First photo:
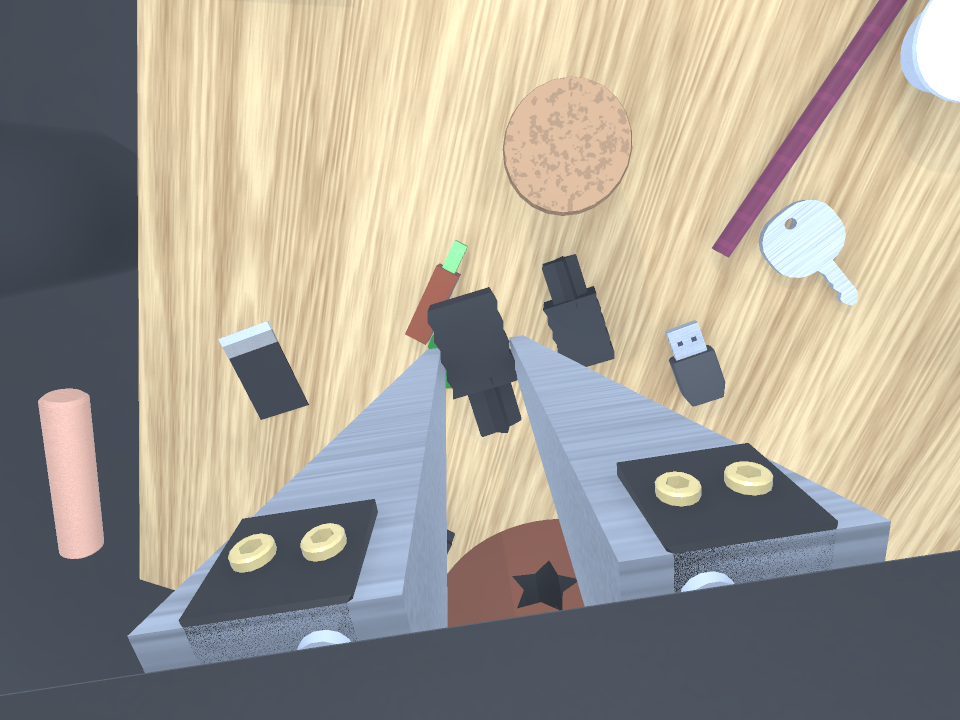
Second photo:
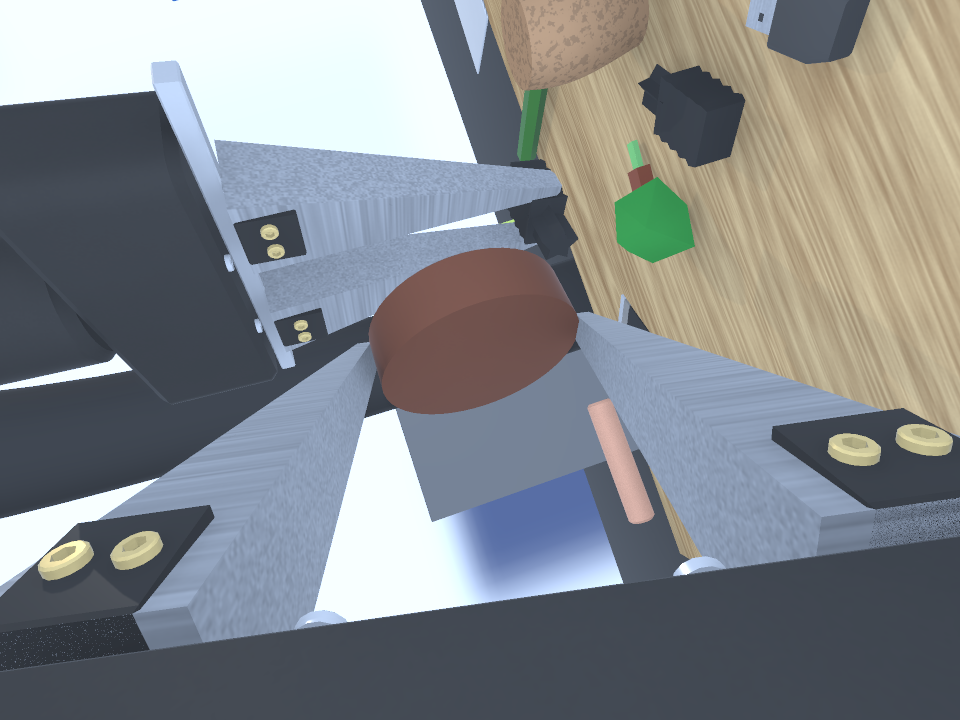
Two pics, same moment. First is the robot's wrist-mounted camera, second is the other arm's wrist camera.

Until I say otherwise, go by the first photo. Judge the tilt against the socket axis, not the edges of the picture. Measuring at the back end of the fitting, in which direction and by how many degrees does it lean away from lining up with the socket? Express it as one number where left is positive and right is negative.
+6°
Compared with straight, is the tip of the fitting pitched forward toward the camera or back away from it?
The tip is pitched forward toward the camera.
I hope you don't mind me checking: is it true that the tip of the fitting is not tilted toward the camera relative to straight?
No
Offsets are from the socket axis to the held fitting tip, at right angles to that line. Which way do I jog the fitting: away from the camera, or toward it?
toward
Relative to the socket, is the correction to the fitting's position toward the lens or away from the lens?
Toward the lens
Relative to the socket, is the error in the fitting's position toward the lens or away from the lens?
Away from the lens
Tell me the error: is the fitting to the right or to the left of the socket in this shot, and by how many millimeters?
To the left, 4 millimeters
